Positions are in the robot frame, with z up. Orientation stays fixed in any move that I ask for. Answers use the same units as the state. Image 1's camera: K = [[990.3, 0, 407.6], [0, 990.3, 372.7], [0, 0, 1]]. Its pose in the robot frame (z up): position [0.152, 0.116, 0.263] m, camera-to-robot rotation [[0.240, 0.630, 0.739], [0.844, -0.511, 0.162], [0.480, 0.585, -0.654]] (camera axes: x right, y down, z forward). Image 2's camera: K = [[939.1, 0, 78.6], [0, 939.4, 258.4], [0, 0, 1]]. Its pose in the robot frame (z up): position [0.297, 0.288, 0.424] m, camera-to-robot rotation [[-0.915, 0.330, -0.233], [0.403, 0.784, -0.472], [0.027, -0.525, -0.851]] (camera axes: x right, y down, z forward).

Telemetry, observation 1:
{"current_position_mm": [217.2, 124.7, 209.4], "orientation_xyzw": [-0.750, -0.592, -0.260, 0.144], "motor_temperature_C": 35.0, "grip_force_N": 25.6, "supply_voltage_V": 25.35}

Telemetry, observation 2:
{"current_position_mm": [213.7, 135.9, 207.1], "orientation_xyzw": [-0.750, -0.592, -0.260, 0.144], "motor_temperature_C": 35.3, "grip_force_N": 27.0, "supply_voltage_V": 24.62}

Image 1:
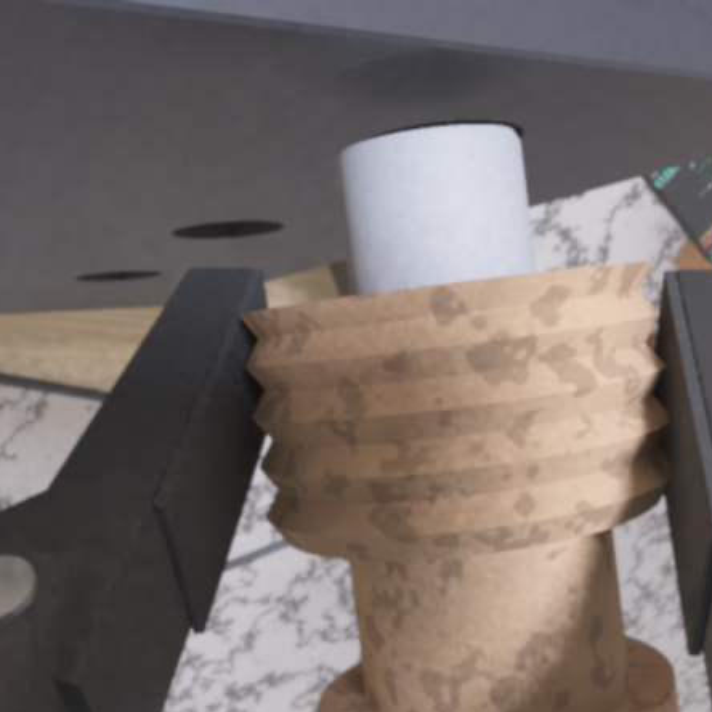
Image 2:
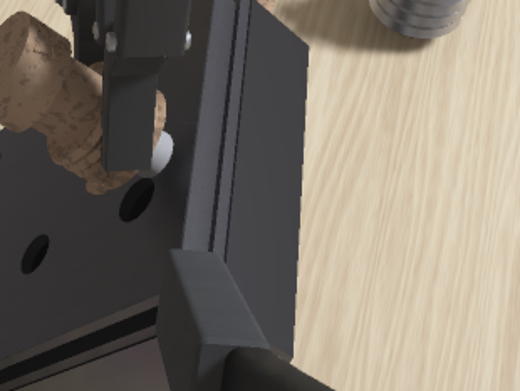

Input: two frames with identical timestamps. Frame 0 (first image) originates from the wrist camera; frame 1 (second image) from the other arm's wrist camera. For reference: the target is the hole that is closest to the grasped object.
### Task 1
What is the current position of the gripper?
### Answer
[213.7, 135.9, 207.1]
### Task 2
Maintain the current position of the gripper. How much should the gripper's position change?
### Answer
[0.0, 0.0, 0.0]
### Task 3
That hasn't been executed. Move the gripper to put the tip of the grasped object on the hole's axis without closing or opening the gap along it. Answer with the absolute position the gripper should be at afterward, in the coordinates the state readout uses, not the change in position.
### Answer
[224.4, 140.0, 198.7]
